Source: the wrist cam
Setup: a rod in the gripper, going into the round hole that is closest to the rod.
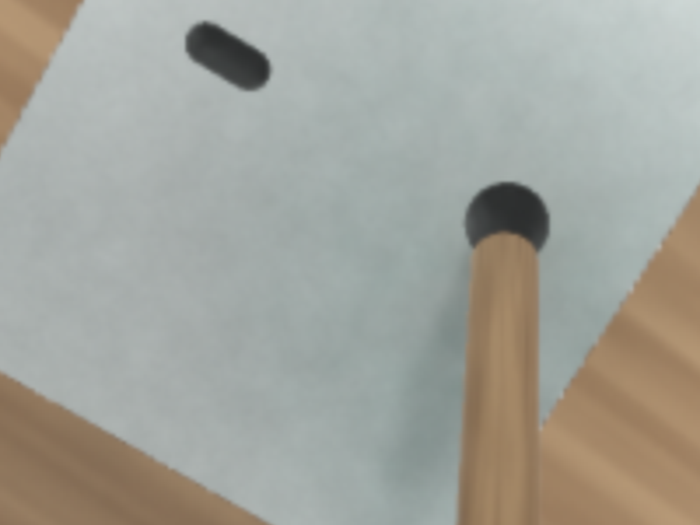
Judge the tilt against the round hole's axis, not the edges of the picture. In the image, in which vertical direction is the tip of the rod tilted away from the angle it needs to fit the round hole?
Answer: Up

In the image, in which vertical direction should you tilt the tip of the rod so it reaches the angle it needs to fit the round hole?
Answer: Down

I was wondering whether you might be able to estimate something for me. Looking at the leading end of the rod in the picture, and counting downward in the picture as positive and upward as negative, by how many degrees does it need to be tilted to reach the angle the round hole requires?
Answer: +20°

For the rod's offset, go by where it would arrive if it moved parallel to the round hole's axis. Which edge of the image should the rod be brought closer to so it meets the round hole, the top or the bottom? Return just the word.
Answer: top

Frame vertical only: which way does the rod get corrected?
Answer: Toward the top

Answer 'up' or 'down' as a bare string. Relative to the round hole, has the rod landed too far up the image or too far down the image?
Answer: down
